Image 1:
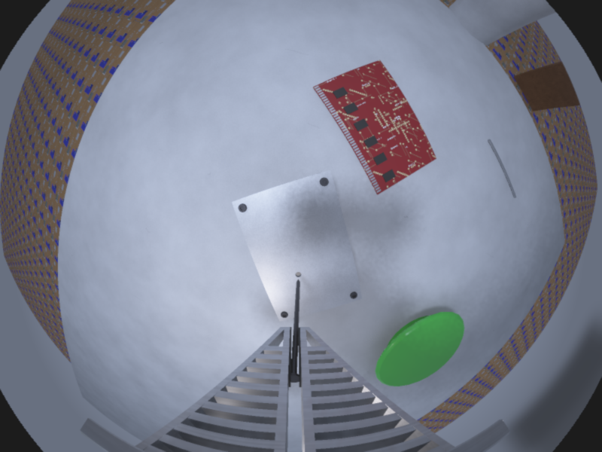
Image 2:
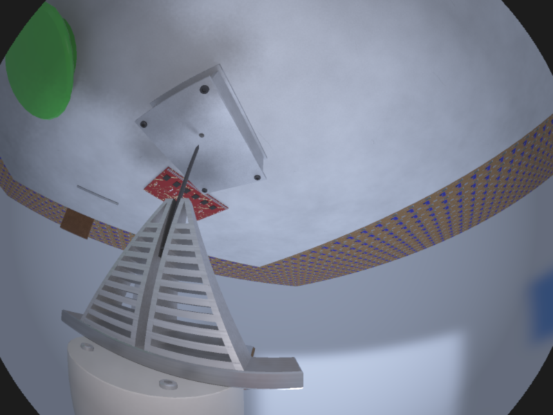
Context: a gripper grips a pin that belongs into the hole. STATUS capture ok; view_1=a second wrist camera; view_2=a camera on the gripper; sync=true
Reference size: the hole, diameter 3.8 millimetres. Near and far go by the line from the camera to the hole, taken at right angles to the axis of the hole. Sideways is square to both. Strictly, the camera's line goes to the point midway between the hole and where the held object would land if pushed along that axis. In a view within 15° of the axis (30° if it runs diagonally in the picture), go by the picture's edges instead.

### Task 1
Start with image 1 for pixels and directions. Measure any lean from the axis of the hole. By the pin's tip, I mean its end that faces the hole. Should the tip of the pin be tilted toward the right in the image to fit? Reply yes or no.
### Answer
no

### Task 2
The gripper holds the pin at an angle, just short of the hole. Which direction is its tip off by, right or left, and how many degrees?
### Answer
Right, 2 degrees

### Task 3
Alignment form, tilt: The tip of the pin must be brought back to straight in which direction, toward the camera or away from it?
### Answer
The tip must be brought back 3° away from the camera.

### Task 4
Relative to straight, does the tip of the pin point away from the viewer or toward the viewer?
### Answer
toward

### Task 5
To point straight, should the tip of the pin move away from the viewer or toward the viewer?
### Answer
away
